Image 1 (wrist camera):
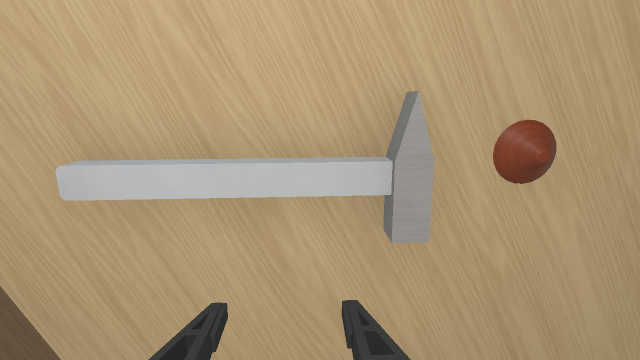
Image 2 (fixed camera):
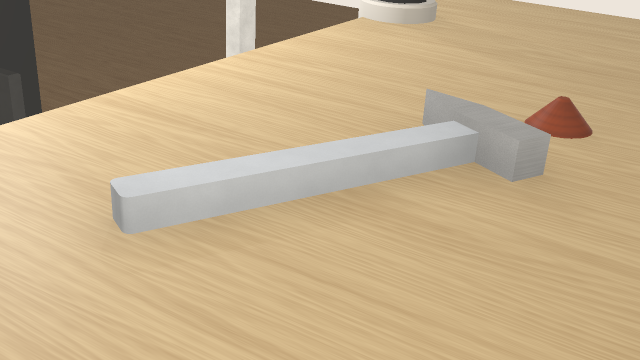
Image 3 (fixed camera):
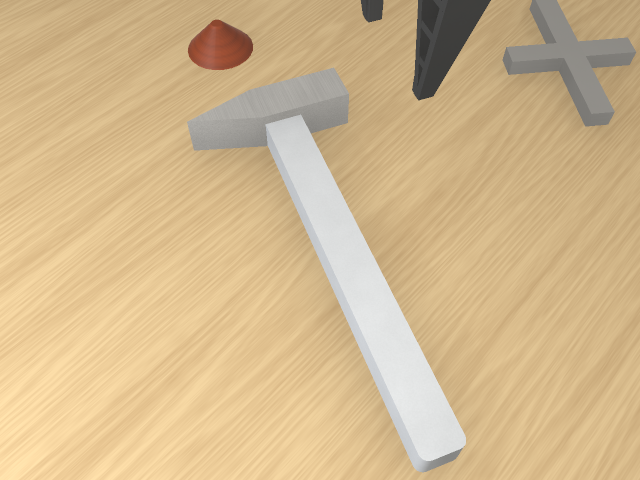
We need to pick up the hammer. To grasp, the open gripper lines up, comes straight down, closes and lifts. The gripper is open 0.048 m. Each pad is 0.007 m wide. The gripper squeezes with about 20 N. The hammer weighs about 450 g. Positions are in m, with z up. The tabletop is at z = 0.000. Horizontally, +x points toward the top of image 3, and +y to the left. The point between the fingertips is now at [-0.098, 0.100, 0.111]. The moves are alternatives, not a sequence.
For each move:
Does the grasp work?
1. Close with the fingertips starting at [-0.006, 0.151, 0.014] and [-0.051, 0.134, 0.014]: Yes.
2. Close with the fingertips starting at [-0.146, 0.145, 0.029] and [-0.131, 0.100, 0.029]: No.
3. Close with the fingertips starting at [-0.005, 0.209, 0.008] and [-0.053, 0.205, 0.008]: No.
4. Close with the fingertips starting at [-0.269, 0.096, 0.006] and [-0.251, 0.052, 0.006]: No.
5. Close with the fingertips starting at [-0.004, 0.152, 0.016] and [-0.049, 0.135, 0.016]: Yes.
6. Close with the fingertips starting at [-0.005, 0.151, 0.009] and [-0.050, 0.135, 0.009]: Yes.
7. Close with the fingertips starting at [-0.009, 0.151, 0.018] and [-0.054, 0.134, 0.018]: Yes.
